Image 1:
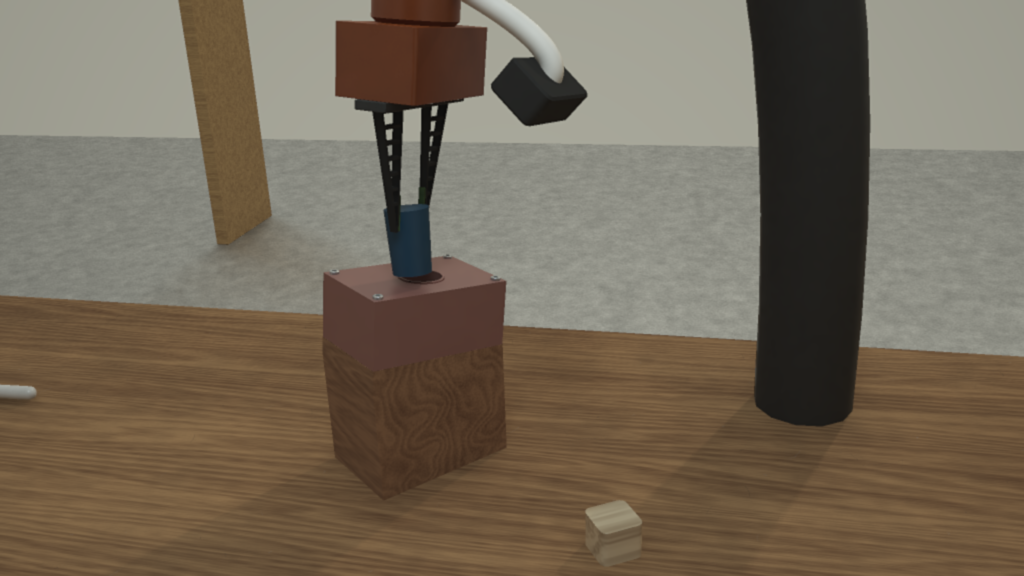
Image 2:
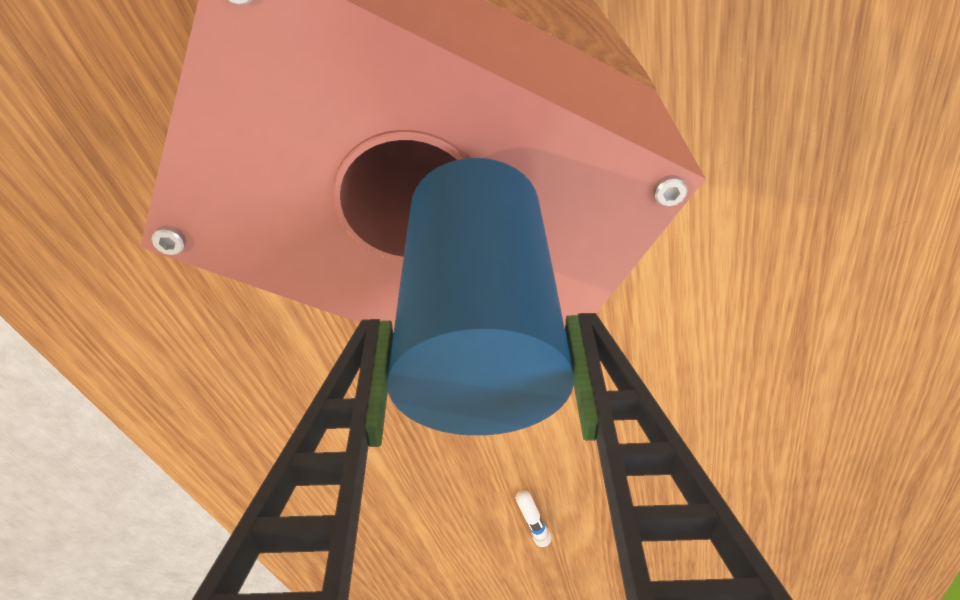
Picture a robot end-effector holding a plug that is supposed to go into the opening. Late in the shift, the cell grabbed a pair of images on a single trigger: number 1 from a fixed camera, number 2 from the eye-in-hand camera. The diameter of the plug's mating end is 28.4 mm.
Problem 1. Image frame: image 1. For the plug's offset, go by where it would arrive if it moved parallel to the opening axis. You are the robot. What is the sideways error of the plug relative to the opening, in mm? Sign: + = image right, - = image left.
-5.9 mm

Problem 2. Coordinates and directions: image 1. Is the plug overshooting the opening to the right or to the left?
left

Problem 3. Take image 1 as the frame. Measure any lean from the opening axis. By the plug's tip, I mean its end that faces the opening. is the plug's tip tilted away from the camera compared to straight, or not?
no

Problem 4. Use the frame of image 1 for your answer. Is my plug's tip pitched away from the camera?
No.

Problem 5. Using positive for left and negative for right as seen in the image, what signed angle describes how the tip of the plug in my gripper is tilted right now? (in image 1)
-7°

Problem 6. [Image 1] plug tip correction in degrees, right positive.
-7

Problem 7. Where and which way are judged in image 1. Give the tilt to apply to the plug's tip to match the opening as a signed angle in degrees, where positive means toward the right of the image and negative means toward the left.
-7°

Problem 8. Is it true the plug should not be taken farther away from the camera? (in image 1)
No

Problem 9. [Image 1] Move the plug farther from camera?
Yes
